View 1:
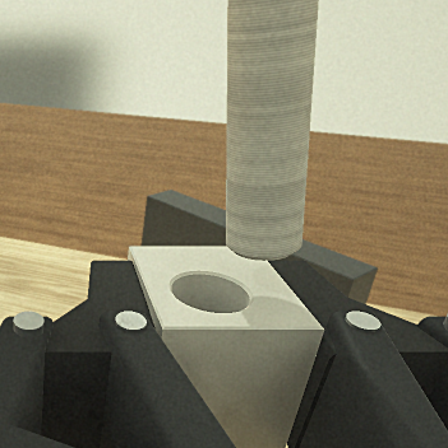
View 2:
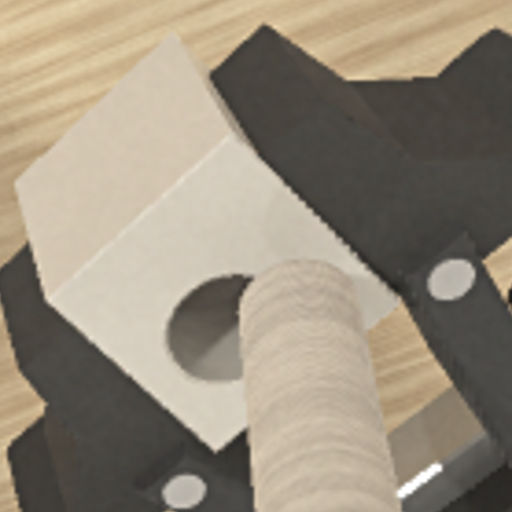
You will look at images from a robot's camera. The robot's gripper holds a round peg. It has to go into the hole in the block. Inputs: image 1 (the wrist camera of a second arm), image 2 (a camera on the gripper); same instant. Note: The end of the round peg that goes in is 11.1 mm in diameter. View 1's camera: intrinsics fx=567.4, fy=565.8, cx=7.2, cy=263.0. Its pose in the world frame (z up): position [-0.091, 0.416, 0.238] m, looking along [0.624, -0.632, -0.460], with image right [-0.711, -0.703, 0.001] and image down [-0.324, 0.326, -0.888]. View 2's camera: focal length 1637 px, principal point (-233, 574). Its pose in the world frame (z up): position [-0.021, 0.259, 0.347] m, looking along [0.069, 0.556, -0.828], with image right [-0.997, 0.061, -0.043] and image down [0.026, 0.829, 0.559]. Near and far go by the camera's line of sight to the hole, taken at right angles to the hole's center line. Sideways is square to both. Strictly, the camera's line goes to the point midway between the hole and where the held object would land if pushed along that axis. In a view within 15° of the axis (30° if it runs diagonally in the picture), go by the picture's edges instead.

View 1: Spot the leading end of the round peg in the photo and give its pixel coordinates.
(262, 248)

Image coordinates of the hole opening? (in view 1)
(210, 290)

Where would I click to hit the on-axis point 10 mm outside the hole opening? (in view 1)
(221, 236)

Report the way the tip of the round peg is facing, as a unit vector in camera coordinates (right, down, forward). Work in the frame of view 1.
[0.15, 0.90, 0.42]

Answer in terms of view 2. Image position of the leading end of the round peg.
(297, 305)

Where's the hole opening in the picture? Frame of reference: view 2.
(229, 331)

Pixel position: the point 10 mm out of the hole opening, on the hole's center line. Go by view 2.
(250, 377)

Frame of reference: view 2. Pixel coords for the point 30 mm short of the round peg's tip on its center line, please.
(323, 482)

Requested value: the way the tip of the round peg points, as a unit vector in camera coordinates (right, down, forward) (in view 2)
[0.18, -0.62, 0.76]

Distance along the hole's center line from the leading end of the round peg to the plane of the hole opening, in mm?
7.2 mm

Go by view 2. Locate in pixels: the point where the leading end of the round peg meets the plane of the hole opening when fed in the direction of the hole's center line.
(280, 273)

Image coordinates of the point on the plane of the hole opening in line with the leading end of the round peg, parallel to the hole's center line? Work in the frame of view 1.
(253, 286)

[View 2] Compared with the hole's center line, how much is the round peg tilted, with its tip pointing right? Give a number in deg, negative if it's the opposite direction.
10

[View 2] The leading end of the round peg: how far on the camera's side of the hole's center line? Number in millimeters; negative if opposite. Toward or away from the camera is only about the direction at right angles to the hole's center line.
3.4

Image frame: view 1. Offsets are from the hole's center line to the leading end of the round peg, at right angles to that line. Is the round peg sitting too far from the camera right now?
Yes

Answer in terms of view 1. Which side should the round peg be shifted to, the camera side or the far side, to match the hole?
The camera side, 4.4 mm.

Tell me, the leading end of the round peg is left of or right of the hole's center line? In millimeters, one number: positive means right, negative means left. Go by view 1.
6.3

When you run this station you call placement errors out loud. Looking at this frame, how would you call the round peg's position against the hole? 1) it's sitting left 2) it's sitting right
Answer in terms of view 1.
2
